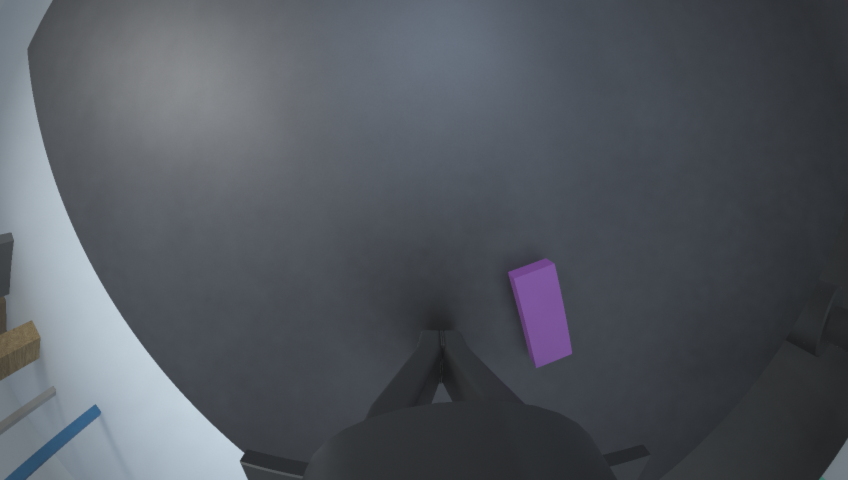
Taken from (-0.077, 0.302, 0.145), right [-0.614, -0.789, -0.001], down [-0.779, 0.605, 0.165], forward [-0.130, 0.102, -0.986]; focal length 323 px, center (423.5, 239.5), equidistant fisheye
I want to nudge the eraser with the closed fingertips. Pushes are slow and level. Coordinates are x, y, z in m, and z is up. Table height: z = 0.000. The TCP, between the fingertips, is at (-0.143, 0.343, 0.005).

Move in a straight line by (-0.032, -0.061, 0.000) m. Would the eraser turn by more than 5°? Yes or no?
Yes

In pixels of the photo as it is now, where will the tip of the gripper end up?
(573, 320)

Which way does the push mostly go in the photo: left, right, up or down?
right

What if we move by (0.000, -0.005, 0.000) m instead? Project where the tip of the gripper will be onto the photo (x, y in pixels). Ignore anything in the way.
(449, 343)

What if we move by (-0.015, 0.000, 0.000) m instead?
(457, 369)

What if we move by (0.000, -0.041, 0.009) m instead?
(515, 306)
